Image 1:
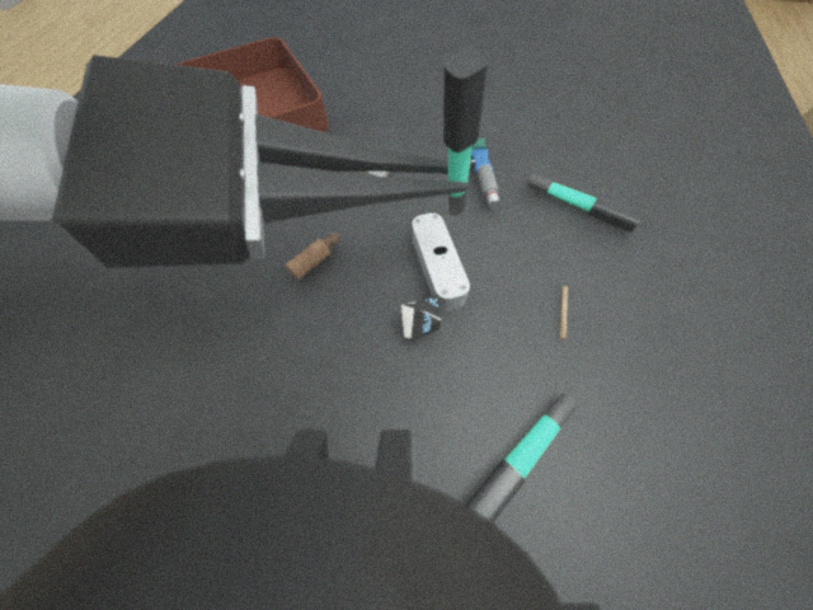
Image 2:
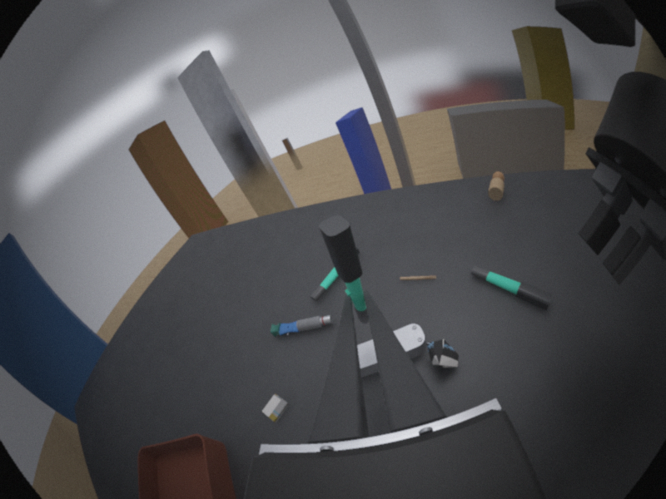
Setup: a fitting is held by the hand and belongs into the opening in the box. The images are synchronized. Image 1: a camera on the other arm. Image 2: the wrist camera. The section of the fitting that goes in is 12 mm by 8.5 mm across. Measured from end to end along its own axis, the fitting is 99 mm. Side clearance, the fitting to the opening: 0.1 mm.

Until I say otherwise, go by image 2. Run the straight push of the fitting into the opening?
No. Swing the fitting's upper end 6° to the left and 7° away from the viewer, pivoting on its tip. Roll it 19° clockwise, as seen from its upper end. Shift the fitting 9 mm toward the viewer. Then push it straight in.
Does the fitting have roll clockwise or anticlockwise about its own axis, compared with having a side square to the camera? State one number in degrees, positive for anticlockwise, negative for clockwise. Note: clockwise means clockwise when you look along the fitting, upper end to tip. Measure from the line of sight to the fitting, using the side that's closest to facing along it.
19
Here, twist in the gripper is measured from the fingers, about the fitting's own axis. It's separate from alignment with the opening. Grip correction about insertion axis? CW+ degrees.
+24°
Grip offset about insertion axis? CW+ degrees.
-24°
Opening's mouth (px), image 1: (440, 250)
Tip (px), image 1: (456, 209)
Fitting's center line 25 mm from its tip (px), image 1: (457, 185)
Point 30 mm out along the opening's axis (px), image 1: (443, 224)
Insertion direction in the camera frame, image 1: [0.02, 0.47, 0.88]
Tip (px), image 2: (364, 318)
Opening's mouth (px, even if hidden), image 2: (379, 347)
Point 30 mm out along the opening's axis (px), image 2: (371, 332)
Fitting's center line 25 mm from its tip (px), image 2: (359, 302)
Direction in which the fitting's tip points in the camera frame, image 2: [0.26, 0.71, 0.66]
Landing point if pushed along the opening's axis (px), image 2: (376, 340)
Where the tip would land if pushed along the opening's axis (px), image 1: (450, 247)
